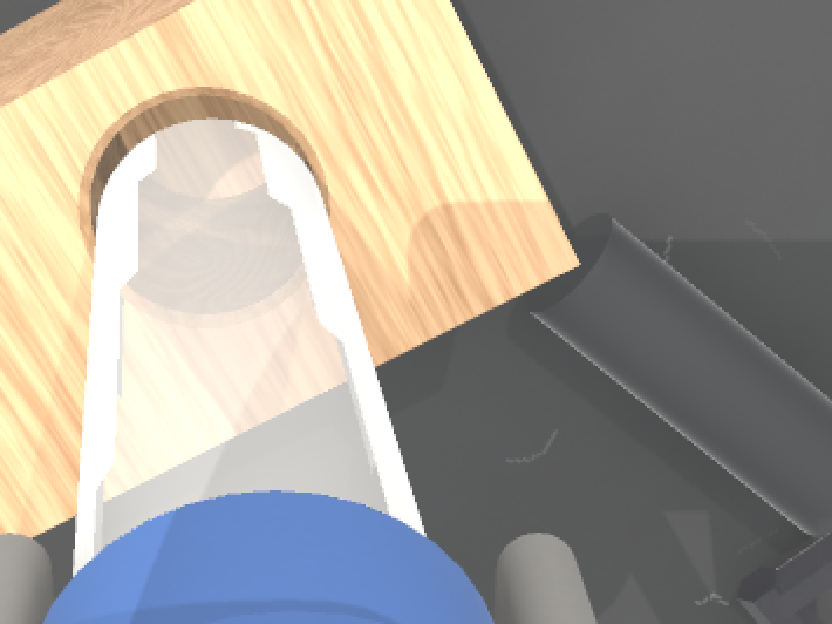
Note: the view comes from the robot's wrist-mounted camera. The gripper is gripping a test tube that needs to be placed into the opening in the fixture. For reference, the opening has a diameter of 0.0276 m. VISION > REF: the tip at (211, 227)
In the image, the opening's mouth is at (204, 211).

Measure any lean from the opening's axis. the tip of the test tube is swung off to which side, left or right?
left
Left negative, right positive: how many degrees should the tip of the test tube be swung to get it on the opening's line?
3°
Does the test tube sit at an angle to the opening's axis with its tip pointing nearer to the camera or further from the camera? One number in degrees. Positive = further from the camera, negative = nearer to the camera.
-1
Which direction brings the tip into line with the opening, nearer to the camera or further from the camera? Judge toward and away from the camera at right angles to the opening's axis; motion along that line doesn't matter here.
nearer
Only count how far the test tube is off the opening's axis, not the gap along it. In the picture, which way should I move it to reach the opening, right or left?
left
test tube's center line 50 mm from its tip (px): (232, 408)
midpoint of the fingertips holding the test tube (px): (273, 595)
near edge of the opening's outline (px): (210, 98)
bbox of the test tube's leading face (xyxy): [109, 128, 313, 321]
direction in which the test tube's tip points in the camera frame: [-0.07, -0.41, 0.91]
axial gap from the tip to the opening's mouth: 3.7 mm
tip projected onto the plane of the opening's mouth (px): (211, 217)
